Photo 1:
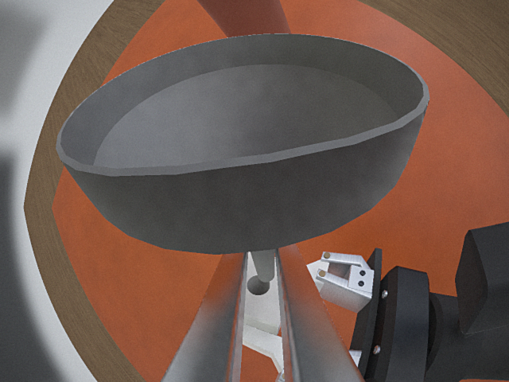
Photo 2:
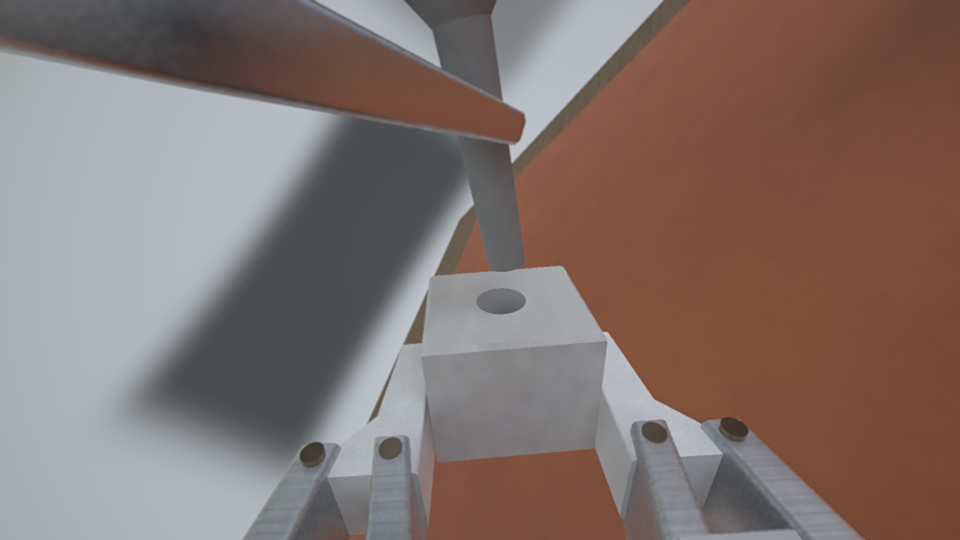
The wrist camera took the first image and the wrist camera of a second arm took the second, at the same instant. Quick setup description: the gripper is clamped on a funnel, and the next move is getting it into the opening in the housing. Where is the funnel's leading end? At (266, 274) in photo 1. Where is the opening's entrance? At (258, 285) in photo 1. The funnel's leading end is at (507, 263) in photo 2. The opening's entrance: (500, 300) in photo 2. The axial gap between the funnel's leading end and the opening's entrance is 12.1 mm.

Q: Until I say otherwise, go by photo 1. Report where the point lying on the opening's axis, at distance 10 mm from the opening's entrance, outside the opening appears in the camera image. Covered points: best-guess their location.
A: (258, 276)

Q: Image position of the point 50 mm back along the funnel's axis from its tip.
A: (256, 212)

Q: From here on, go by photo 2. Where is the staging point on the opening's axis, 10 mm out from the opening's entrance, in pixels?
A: (499, 264)

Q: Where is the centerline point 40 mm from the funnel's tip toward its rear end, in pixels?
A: (469, 67)

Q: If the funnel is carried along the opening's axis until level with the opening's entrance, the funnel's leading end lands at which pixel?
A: (508, 308)

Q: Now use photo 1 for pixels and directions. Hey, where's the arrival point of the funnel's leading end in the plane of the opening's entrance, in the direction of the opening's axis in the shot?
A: (265, 285)

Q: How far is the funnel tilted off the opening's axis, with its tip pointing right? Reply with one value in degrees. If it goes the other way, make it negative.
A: +4

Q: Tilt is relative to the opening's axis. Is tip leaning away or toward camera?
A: away

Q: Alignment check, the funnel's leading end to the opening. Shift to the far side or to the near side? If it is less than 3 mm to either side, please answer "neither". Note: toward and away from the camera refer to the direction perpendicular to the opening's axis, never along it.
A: neither

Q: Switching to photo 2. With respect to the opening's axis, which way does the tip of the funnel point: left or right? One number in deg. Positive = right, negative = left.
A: +8

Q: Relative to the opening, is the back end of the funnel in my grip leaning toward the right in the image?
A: No
